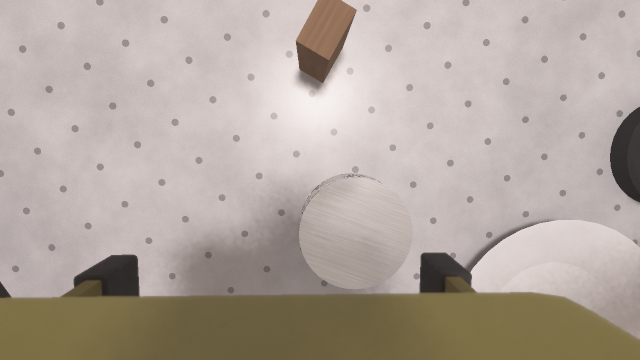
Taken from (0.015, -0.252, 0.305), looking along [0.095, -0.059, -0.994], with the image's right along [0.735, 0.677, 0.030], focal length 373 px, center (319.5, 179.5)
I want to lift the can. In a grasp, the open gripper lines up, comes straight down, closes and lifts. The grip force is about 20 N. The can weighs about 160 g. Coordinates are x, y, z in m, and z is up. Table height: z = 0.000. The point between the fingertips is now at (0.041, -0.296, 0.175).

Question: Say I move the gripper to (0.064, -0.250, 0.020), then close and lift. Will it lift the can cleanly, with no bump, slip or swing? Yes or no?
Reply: No

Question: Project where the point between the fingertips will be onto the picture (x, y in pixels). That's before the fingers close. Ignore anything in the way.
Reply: (357, 180)

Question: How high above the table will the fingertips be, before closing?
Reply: 0.020 m

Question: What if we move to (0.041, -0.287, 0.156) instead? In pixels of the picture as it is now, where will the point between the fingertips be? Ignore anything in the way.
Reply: (299, 245)

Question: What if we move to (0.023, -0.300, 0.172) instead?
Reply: (237, 251)
